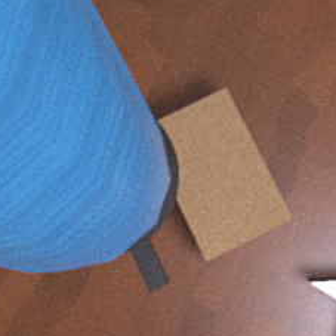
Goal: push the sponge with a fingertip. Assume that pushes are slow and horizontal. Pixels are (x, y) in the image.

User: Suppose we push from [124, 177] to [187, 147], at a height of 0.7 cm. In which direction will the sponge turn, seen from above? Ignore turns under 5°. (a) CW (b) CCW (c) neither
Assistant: a

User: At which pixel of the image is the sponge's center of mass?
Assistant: [215, 173]
